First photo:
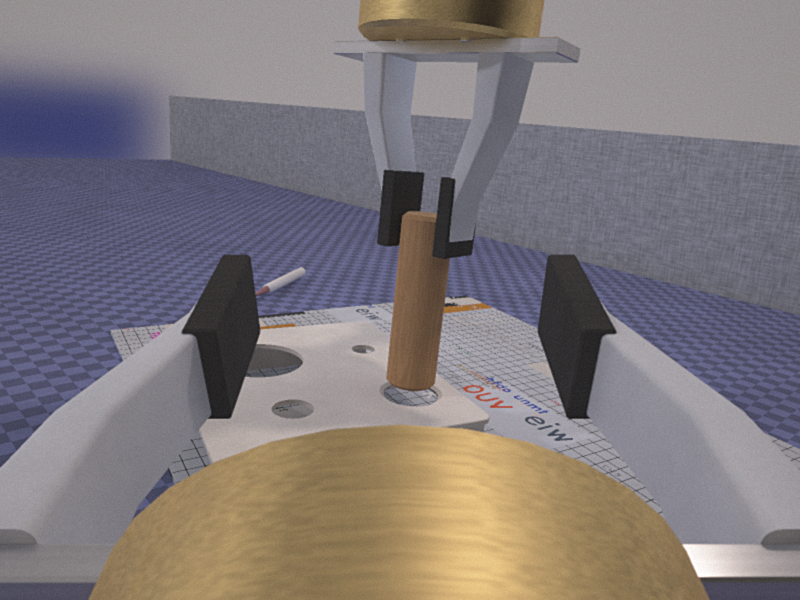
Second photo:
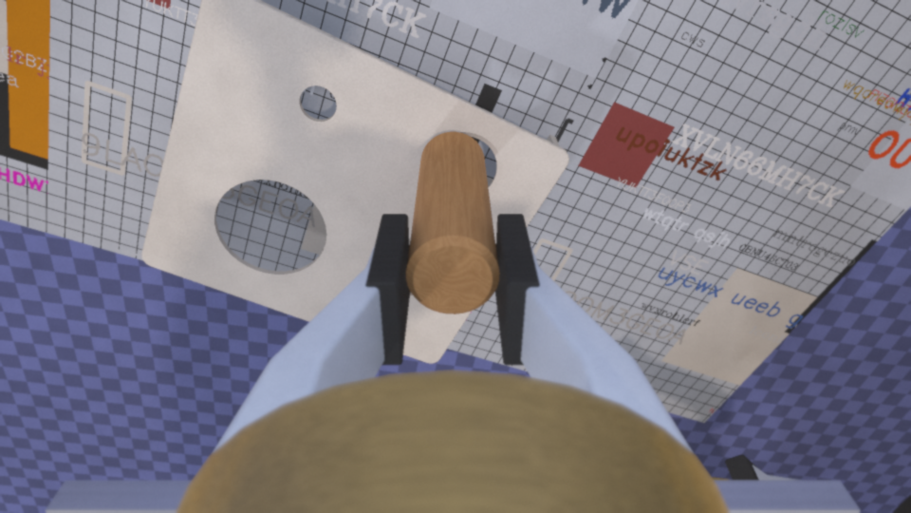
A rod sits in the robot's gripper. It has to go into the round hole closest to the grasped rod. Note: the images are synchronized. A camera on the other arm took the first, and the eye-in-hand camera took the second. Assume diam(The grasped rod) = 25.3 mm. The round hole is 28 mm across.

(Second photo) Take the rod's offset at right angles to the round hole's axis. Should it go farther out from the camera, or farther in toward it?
Farther out from the camera, 5.0 mm.

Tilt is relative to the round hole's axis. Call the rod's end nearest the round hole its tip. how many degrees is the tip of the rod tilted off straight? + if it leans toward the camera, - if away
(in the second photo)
-3°

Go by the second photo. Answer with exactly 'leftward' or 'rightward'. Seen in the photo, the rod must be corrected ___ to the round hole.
rightward

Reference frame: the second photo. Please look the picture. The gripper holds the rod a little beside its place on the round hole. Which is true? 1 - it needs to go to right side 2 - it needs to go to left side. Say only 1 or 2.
1
